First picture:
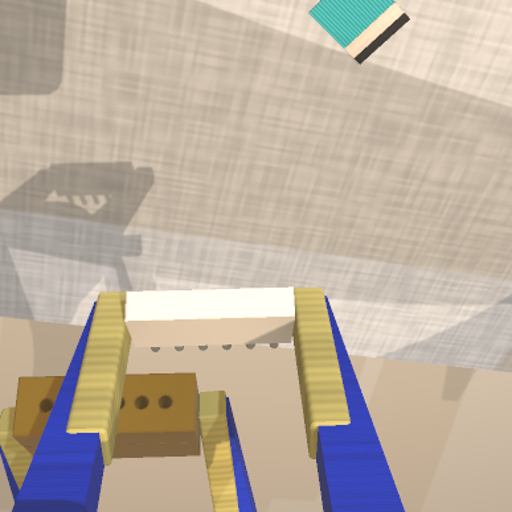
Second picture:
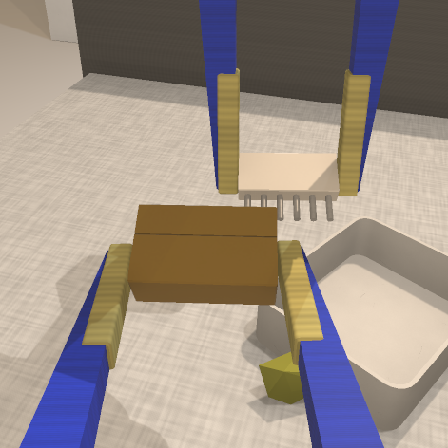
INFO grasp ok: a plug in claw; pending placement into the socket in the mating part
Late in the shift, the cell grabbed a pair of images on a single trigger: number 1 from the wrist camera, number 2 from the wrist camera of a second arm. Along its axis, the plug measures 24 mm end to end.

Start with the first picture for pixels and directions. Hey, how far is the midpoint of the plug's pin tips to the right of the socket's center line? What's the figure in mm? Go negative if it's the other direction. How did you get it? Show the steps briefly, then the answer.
Leading end at (214, 346), socket at (105, 403)
Gap along the axis ≈ 6.2 mm
Pushed straight in, it lands at (215, 356)
Its miss has a component of 118.7 px right
Scale that way ≈ 4.64 px/mm
Offset = 118.7 / 4.64 = 25.6 mm
Answer: 25.6
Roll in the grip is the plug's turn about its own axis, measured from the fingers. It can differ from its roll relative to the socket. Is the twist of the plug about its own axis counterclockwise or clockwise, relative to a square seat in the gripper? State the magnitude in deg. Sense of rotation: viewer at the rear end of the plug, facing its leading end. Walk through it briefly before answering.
Across its leading end, its midline runs from (152, 347) to (277, 344)
Square in the fingers, that would run from (152, 347) to (277, 344)
So it's rolled about 0°
Answer: 0°
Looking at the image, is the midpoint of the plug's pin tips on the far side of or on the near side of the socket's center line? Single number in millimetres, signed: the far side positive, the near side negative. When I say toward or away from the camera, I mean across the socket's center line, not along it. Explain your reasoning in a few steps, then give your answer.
The first picture: leading end at (214, 346), socket at (105, 403)
The second picture: leading end at (288, 219), socket at (208, 217)
Let g be the gap along the axis, d the offset away from the first picture's camera, and s the offset to the right in the first picture
s ≈ 25.6 mm
In the first picture it looks -0.7 mm out along the axis: 0.33 g + 0.92 d - 0.22 s = -0.7
In the second picture it looks 1.1 mm out along the axis: 0.85 g - 0.52 d - 0.1 s = 1.1
Solving: g = 6.2 mm, d = 3.1 mm
Answer: 3.1
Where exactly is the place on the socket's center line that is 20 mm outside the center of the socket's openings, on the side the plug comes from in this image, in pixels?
(89, 372)
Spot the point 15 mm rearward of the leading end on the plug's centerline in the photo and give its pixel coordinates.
(212, 320)
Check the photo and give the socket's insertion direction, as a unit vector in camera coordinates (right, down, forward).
[-0.03, 0.45, 0.89]
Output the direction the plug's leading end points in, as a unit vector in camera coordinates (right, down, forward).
[-0.02, 0.43, 0.90]
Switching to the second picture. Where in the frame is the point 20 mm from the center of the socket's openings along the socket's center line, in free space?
(212, 162)
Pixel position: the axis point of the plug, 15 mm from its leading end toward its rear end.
(287, 179)
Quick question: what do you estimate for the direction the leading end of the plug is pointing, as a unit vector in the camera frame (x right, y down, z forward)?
[-0.03, 0.85, -0.52]
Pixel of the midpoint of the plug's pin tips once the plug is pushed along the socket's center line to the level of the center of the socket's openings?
(289, 236)
